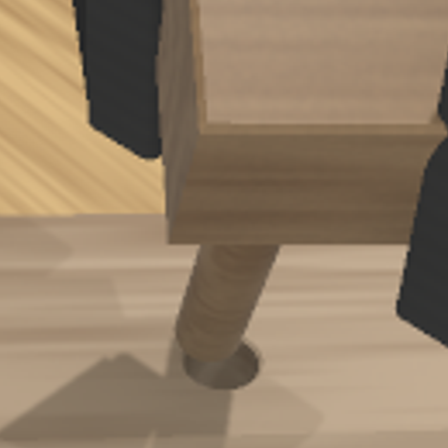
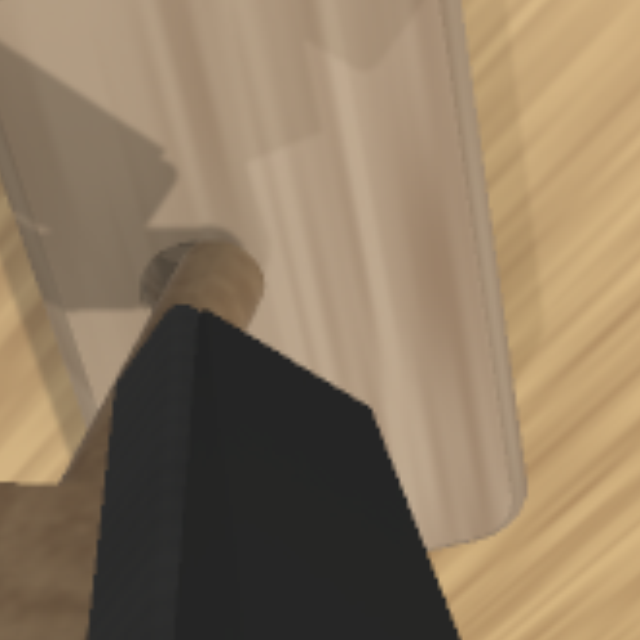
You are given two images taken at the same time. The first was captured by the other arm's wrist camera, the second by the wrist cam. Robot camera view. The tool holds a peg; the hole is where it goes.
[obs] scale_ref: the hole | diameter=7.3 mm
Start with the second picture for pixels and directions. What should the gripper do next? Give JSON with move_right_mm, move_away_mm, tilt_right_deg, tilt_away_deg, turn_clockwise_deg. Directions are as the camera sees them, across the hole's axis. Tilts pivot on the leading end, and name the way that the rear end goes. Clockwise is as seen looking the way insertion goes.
{"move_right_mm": -2.4, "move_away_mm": 1.6, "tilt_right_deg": 20, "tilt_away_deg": -4, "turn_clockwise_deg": 0}
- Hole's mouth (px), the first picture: [222, 359]
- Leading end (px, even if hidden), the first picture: [207, 332]
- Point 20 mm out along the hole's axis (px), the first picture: [246, 198]
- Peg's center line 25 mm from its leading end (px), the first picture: [254, 205]
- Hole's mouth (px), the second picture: [192, 290]
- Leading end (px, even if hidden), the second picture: [223, 275]
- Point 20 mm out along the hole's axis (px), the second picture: [206, 436]
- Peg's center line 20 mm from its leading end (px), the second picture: [139, 440]
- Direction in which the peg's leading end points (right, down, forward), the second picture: [0.27, -0.70, 0.66]
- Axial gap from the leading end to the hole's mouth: 1.1 mm
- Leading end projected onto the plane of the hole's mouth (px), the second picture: [222, 268]
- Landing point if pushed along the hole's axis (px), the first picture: [206, 341]
